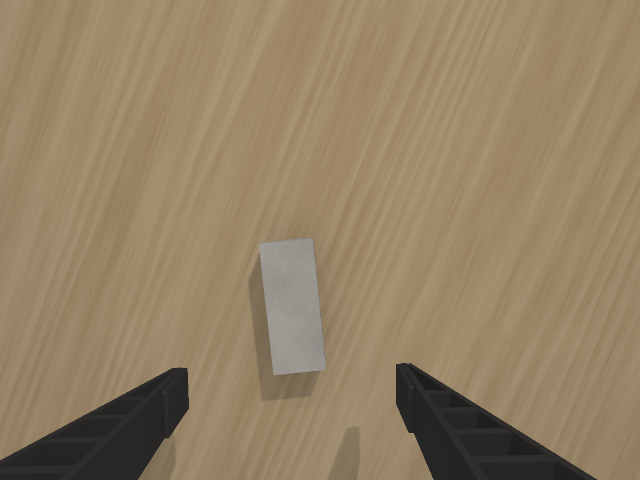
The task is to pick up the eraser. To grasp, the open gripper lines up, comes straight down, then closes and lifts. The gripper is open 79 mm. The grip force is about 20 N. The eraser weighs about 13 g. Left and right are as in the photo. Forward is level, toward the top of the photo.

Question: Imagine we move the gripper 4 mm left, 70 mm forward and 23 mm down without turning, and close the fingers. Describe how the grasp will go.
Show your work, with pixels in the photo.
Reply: Open fingertips: (195, 206) and (376, 204)
Their height above the table: 6 mm
Way in: clear.
Between the pads: nothing. They close 6 mm to the side of it.
Answer: The fingers miss it, and close on air.

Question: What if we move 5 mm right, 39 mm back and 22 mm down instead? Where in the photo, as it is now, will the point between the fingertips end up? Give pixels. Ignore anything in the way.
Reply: (307, 446)

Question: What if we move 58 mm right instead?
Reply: (444, 384)
